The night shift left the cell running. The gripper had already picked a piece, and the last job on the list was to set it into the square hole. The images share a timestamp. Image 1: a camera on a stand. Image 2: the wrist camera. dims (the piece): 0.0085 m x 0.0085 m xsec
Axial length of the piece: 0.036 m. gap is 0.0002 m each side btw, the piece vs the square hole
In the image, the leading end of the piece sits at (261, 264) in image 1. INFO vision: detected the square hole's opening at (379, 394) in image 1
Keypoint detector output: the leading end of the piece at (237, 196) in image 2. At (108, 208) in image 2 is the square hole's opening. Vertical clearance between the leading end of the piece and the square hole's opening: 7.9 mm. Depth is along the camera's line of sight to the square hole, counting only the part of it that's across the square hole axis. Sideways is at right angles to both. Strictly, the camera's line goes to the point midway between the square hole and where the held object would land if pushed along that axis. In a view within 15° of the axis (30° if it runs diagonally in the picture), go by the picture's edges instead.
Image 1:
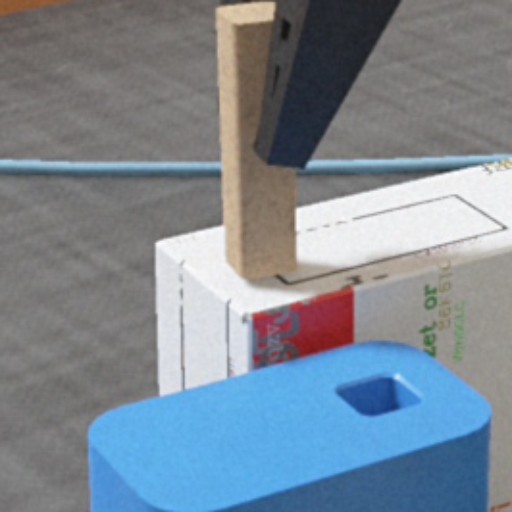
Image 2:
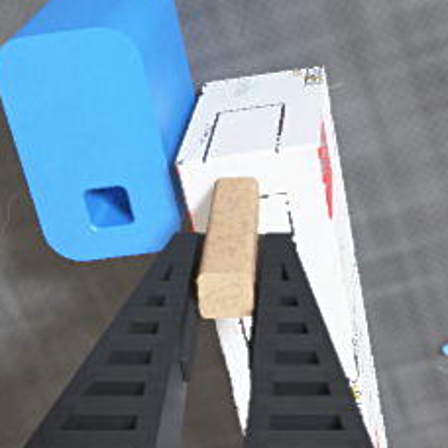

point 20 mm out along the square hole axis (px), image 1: (381, 255)
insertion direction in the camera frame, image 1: [-0.04, 0.94, 0.34]
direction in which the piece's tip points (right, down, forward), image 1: [-0.01, 0.95, 0.30]
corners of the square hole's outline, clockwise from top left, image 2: (81, 191), (124, 186), (134, 225), (92, 230)
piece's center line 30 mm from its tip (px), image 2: (228, 275)
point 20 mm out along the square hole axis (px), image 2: (85, 257)
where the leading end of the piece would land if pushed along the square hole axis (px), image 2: (241, 179)
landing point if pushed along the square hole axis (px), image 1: (261, 315)
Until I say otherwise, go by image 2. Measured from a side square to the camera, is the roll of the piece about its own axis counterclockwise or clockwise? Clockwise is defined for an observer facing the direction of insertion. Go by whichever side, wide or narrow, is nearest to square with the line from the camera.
counterclockwise
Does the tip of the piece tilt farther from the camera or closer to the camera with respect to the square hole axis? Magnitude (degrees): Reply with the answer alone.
farther, 1 degree
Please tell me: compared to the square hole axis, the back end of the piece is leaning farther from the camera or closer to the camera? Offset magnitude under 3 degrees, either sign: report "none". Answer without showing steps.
none
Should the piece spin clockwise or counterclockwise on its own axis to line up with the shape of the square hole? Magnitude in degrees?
counterclockwise, 8 degrees
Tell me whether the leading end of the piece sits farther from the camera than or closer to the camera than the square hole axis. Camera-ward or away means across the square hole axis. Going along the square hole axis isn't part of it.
closer
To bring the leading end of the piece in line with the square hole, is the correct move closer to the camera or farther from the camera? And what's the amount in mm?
farther, 16.1 mm
